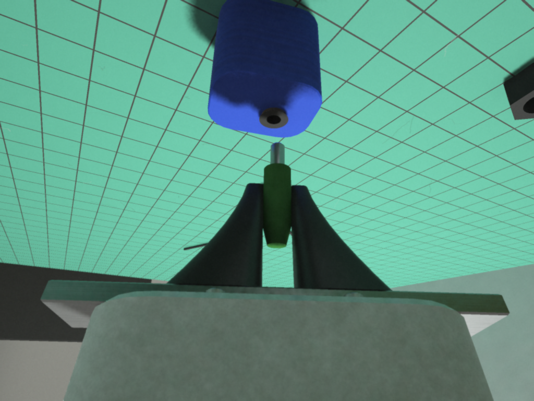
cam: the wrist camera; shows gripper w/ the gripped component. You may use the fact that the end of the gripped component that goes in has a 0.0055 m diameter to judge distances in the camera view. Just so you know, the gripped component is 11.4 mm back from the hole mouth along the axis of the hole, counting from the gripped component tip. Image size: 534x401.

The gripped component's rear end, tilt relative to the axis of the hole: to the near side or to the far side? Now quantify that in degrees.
0 degrees
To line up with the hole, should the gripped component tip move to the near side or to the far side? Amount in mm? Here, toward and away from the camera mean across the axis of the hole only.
Near side, 0.7 mm
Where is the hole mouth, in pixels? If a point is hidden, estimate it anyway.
(273, 119)
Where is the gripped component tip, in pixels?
(277, 144)
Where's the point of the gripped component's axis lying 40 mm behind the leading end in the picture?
(276, 244)
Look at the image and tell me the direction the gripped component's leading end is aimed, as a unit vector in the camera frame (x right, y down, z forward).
[0.02, -0.92, 0.40]
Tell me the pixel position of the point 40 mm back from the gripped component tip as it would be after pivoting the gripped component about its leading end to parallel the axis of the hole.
(276, 244)
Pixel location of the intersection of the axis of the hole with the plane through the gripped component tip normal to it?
(273, 143)
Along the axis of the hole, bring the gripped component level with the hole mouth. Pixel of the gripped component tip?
(277, 120)
